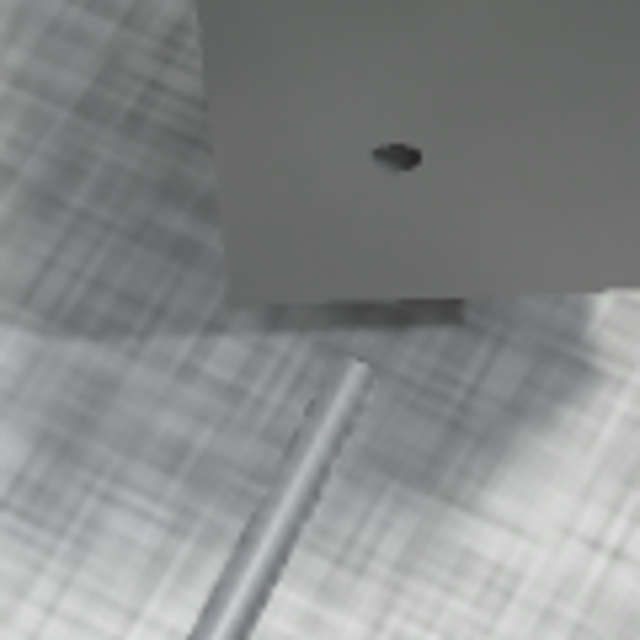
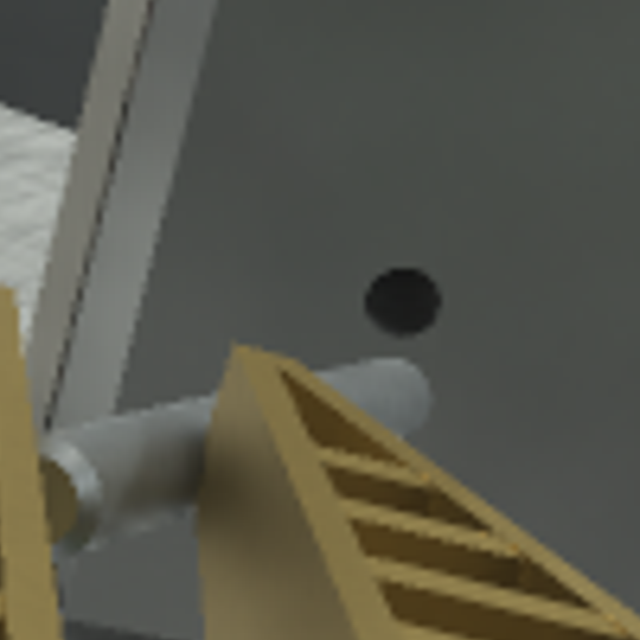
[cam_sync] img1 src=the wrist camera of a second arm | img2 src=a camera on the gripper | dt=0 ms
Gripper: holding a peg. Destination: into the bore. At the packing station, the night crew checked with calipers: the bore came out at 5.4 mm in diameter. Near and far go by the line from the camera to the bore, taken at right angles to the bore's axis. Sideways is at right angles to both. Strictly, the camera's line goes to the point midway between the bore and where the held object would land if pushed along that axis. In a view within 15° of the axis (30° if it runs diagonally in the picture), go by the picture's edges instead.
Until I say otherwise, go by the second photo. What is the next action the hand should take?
Tilt the peg's rear end 11.5 degrees to the right and 24.2 degrees away from the viewer, pivoting on its tip. Move the peg 3.0 mm to the right and 4.2 mm away from the viewer. Then slide it straight in.
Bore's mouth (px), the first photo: (395, 158)
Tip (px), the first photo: (355, 371)
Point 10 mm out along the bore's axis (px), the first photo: (399, 244)
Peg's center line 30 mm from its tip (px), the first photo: (236, 603)
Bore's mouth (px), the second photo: (403, 302)
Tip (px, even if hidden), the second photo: (392, 397)
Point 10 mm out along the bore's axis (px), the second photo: (423, 352)
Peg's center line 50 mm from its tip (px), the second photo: (173, 460)
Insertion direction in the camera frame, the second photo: [0.04, -0.30, 0.95]
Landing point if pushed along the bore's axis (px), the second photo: (344, 266)
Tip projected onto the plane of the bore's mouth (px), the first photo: (347, 151)

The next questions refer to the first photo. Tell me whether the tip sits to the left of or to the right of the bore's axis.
Left

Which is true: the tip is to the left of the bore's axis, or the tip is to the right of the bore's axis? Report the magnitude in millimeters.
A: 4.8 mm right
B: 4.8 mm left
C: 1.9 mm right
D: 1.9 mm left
B
